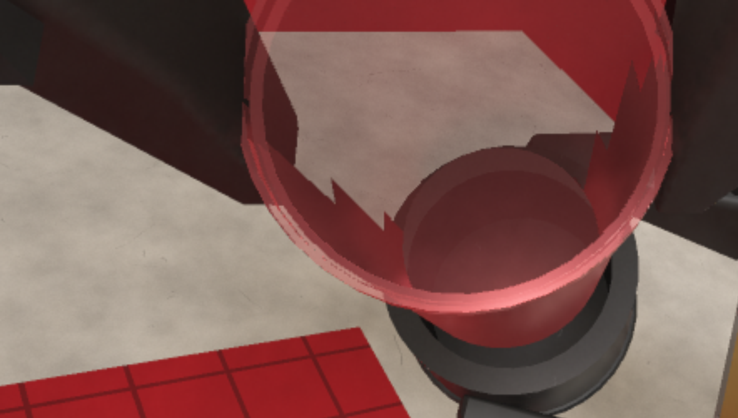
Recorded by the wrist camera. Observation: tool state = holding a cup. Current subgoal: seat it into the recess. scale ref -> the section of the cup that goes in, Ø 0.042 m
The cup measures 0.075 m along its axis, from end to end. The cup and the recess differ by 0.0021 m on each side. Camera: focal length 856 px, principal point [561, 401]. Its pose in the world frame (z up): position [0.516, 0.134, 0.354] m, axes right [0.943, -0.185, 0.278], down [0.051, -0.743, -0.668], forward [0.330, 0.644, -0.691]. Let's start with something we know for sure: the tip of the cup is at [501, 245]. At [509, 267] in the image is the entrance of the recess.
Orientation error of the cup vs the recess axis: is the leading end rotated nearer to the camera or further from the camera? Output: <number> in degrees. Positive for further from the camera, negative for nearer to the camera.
6
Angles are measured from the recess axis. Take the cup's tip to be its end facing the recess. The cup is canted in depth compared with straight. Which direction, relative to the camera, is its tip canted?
Away from the camera
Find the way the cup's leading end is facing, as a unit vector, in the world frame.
[0.33, 0.60, -0.73]
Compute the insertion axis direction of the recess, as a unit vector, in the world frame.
[0.36, 0.52, -0.78]
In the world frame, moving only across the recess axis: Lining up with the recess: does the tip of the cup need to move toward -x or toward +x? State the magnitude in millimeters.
+x, 0.1 mm
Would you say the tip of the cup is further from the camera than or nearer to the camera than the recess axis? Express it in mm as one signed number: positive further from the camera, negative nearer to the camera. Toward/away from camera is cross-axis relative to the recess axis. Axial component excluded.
-1.0
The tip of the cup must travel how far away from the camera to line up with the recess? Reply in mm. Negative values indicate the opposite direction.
1.0
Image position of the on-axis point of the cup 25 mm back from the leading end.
[491, 211]
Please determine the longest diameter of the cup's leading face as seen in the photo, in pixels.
205 px
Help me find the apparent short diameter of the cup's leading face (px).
202 px
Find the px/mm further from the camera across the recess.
4.3
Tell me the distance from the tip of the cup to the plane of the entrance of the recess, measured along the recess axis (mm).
18.0 mm
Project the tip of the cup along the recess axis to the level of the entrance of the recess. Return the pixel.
[509, 272]
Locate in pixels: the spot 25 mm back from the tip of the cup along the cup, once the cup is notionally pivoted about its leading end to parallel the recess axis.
[487, 197]
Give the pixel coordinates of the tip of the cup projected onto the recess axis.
[501, 240]
